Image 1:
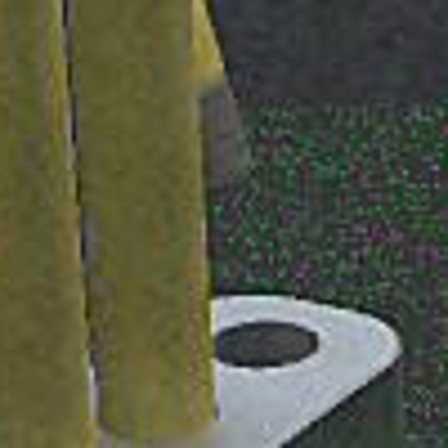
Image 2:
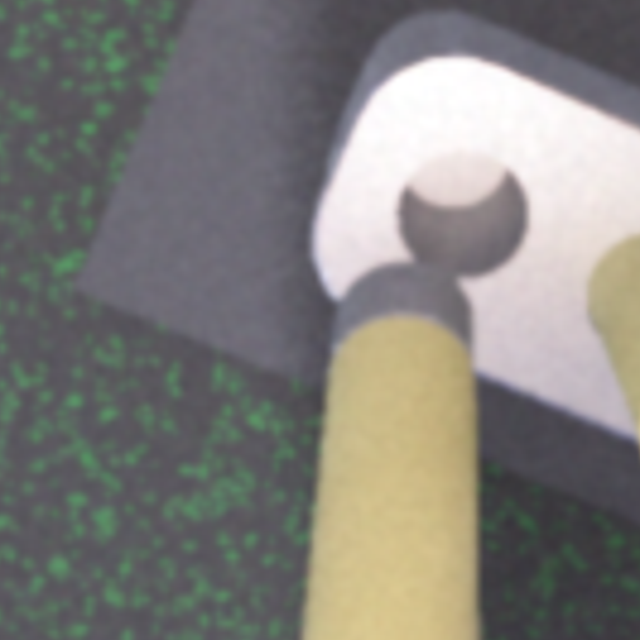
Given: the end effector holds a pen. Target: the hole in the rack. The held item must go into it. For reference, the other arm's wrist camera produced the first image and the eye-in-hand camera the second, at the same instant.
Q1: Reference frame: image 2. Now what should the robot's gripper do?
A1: Swing the pen's tail end 14.7 degrees up in the image, pivoting on its leading end. Move the pen 4.5 mm right and 5.4 mm up in the image. Then push it straight in.
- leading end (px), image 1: (204, 189)
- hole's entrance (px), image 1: (262, 344)
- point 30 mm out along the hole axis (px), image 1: (247, 21)
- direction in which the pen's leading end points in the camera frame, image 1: [0.29, 0.92, 0.24]
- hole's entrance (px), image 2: (462, 214)
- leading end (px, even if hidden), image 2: (405, 316)
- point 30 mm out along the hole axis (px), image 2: (473, 283)
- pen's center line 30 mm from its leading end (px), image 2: (395, 530)
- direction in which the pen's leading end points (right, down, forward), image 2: [-0.07, -0.56, 0.83]
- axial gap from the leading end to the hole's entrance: 13.0 mm
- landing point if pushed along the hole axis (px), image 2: (405, 284)
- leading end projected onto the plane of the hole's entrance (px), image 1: (212, 322)

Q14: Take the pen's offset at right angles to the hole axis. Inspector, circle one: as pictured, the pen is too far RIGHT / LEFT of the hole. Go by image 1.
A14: Left

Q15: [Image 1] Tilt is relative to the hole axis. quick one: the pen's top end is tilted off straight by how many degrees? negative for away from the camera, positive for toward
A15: -4.4°

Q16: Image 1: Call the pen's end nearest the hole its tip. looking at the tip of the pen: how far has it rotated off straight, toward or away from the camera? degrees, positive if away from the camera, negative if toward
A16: -4.4°
